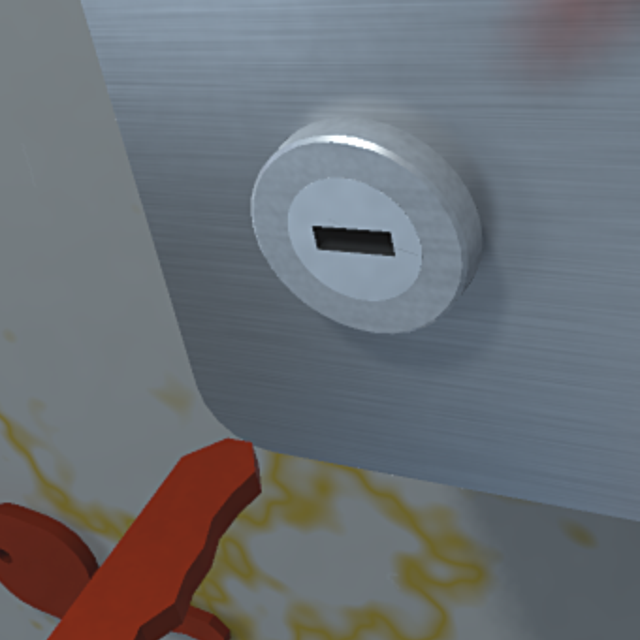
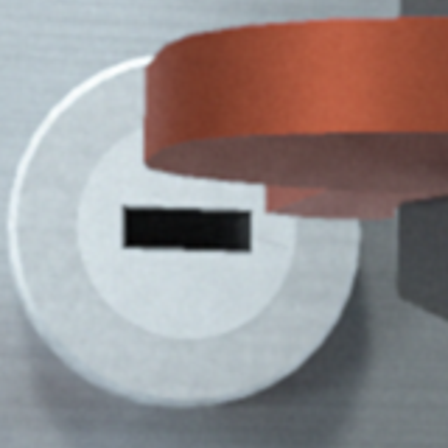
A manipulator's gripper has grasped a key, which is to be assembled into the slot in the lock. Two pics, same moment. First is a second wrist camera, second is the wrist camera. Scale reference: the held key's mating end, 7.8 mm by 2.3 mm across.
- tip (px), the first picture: [243, 450]
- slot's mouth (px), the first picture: [353, 240]
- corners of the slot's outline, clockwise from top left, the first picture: [311, 225], [390, 231], [395, 256], [317, 249]
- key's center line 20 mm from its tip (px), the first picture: [117, 627]
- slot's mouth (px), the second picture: [187, 229]
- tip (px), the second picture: [331, 196]
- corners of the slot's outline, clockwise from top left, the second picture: [122, 205], [252, 209], [252, 253], [121, 249]
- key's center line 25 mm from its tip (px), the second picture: [433, 160]
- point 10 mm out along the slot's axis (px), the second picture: [206, 212]
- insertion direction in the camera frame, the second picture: [-0.20, 0.00, 0.98]
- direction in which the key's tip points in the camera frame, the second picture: [-0.20, -0.06, 0.98]
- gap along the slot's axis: 29.3 mm
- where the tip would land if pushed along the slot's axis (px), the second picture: [251, 249]
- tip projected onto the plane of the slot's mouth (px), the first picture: [395, 254]
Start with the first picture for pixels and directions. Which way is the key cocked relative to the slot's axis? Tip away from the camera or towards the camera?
towards
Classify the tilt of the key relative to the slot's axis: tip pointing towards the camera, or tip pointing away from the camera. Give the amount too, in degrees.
towards, 2°
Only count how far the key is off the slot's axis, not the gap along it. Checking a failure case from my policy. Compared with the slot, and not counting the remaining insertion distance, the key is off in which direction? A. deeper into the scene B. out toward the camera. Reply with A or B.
B
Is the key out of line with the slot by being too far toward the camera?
Yes
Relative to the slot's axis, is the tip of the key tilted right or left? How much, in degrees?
left, 2°
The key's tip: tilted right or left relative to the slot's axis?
left
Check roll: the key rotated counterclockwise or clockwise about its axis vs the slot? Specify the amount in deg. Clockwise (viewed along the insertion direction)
0°
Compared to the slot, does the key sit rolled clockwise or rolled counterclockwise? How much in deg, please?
0°
